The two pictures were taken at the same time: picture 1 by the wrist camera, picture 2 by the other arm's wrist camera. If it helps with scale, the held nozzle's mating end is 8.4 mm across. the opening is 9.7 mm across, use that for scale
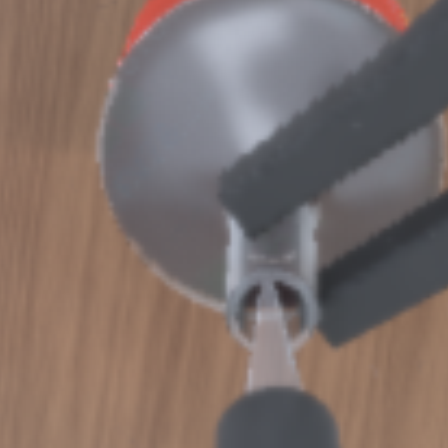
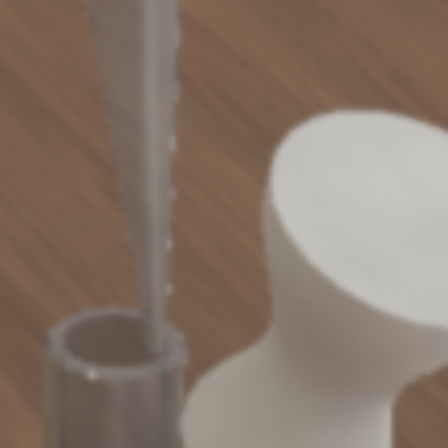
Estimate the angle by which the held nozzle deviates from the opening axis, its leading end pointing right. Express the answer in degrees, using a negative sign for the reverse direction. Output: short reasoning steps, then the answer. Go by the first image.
Leading end at (267, 286)
30 mm back along its center line: (274, 403)
If it were straight, that would be at (266, 383)
The difference has a component of 8.1 px right
At about 8.6 px/mm, that's 8.1 / 8.6 = 0.9 mm
Its tail end leans asin(0.9 / 30) = 2° that way, so its leading end points left
So: -2

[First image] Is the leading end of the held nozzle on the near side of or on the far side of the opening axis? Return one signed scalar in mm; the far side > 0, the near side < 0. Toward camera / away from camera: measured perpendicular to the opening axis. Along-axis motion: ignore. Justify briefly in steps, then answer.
The first image: leading end at (267, 286), opening at (271, 314)
The second image: leading end at (156, 349), opening at (115, 339)
Let g be the gap along the axis, d the offset away from the first image's camera, and s the offset to the right in the first image
s ≈ -0.6 mm
In the first image it looks -3.7 mm out along the axis: 0.39 g + 0.92 d = -3.7
In the second image it looks -0.8 mm out along the axis: 0.87 g + 0.29 d - 0.41 s = -0.8
Solving: g = 0.2 mm, d = -4.1 mm
So: -4.1

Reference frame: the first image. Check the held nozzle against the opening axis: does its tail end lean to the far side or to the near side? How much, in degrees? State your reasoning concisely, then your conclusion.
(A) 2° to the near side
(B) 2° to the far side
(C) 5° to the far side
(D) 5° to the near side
If it were straight, the held nozzle would be seen about 22° from end-on
It's seen about 27° from end-on
Its tail end leans 27 - 22 = 5° to the far side, so its leading end points to the near side
So: C
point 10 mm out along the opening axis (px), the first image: (271, 344)
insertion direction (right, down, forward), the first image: [0.02, -0.54, 0.84]
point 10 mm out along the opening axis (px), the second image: (117, 241)
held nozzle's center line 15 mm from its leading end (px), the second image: (146, 195)
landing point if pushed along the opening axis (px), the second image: (155, 351)
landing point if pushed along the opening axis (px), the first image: (267, 286)

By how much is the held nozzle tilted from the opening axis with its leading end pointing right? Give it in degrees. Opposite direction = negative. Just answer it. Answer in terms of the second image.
5

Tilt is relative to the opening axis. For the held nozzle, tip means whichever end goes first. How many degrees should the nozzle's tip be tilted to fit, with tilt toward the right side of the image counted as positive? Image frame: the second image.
-5°
